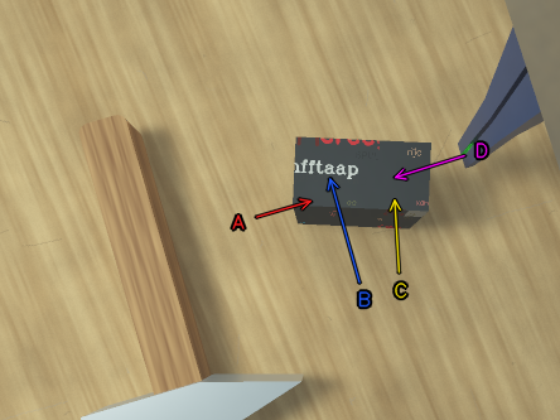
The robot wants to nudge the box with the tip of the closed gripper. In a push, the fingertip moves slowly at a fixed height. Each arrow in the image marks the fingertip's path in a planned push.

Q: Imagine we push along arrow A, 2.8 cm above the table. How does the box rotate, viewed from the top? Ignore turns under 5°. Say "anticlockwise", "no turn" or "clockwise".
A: no turn
